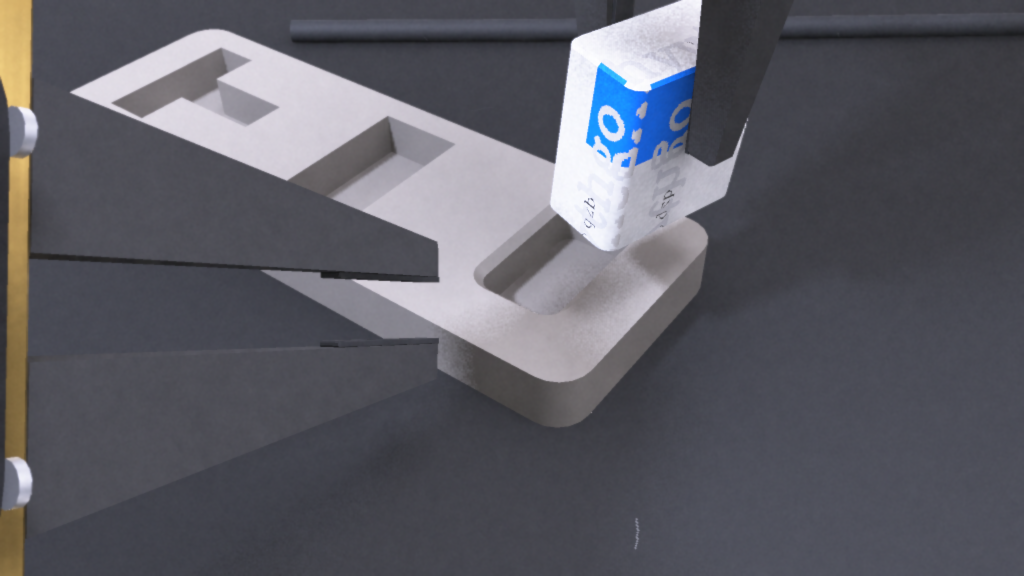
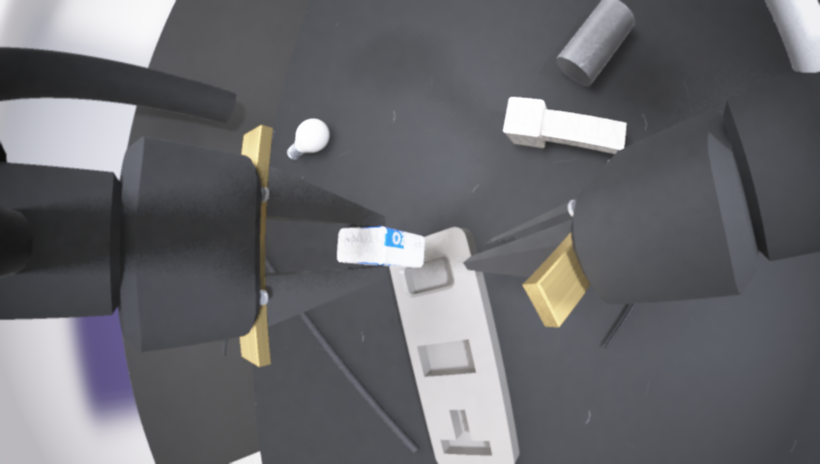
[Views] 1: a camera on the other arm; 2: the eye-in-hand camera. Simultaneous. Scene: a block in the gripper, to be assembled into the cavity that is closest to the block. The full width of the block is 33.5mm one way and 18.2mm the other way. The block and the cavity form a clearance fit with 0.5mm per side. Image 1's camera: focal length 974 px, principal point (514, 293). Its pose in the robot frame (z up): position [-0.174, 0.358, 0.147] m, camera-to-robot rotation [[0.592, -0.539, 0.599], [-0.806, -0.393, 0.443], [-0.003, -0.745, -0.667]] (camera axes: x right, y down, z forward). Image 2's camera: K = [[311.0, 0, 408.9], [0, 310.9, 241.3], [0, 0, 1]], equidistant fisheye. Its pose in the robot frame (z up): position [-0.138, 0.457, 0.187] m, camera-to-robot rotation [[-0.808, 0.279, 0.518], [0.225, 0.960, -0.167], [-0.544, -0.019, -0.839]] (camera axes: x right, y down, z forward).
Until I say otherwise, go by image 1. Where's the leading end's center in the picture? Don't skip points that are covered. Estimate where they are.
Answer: (639, 199)
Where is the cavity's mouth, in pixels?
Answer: (560, 251)
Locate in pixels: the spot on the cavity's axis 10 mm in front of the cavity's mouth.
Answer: (561, 214)
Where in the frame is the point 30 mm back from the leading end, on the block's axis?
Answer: (668, 65)
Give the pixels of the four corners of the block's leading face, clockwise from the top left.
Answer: (548, 204), (668, 150), (727, 194), (605, 254)
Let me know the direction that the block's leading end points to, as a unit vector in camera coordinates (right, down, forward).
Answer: [-0.08, 0.70, 0.71]
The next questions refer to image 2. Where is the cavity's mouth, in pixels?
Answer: (425, 276)
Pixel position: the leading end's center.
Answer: (400, 251)
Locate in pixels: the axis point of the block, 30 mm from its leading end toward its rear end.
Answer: (366, 246)
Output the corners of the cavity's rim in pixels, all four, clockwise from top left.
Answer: (401, 268), (445, 255), (452, 285), (407, 295)
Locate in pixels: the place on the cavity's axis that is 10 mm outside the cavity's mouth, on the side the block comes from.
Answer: (417, 277)
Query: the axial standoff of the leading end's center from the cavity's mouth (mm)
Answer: 21 mm
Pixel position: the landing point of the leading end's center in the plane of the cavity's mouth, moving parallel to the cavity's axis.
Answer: (418, 251)
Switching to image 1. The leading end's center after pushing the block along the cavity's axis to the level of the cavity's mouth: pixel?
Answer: (630, 279)
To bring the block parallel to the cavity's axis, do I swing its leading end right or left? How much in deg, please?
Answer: Right, 5 degrees
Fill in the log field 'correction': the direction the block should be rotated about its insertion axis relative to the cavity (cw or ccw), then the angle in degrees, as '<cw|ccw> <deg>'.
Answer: ccw 16
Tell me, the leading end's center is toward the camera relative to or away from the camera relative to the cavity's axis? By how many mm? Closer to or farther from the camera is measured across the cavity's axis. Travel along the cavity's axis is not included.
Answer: Toward, 8 mm
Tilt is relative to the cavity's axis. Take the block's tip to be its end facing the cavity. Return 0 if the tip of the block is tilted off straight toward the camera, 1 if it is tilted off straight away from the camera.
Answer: 1
